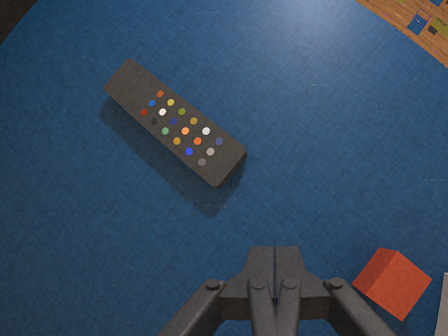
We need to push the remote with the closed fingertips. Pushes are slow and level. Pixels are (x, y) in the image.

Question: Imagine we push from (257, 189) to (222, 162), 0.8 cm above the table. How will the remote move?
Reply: It slides along with almost no turn.
